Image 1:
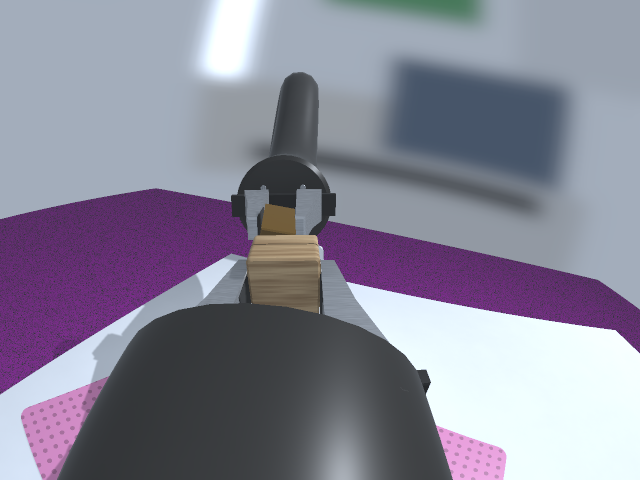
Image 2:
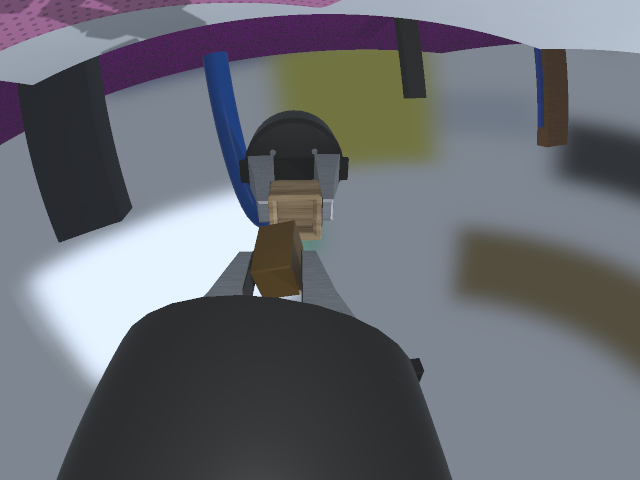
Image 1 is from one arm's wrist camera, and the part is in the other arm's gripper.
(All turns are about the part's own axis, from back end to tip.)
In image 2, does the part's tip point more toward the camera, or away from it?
away
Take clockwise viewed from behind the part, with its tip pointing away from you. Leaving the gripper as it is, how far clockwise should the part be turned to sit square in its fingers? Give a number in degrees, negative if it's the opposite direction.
13
